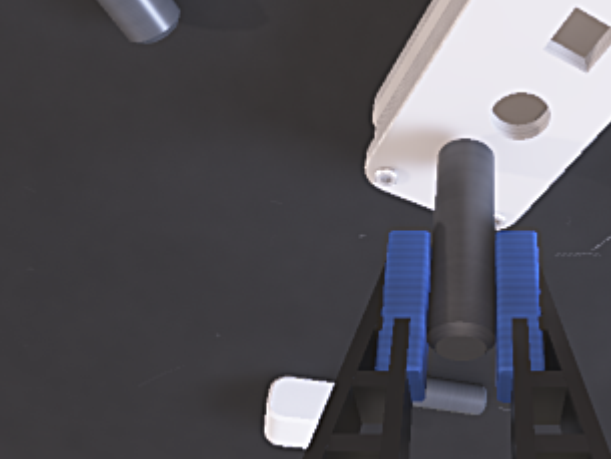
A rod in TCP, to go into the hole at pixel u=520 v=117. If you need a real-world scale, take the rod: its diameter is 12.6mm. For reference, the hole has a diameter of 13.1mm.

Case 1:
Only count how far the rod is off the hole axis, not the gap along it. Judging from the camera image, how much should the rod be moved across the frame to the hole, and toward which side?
11.9 mm toward the right

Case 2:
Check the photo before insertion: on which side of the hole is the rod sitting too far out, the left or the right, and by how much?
The left, 11.9 mm

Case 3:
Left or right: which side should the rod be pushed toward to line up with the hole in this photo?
right

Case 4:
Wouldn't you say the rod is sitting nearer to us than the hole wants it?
No

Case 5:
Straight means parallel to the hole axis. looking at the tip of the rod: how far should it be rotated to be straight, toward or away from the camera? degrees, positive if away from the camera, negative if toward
+2°

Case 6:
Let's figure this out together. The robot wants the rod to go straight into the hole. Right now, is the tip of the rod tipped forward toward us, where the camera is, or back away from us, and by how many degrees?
Forward toward us, 2 degrees.

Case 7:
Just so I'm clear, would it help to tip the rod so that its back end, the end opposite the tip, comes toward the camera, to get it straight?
Yes
